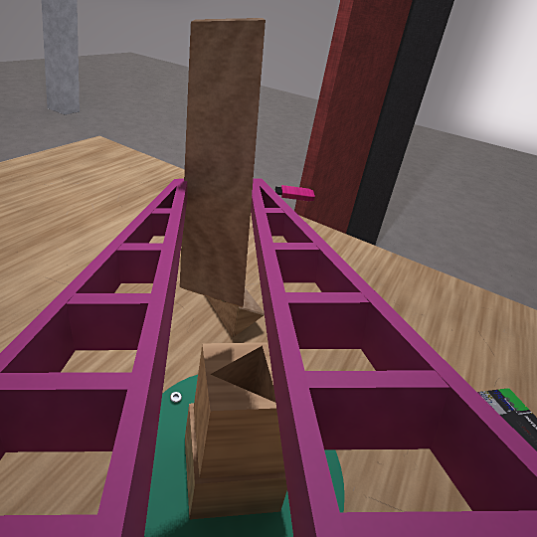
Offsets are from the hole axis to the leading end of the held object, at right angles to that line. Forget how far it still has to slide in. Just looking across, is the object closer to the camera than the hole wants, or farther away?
farther away
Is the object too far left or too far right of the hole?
left
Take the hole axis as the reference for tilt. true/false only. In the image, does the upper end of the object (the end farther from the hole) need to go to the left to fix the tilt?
false
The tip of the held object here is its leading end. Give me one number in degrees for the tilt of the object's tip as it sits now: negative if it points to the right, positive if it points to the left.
-5°
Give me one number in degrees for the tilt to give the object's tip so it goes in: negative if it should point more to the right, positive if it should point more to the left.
+5°
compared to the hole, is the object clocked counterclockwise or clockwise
clockwise
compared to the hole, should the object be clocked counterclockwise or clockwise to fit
counterclockwise
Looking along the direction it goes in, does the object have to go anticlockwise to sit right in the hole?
Yes
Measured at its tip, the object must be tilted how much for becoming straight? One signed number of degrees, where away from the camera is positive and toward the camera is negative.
+12°
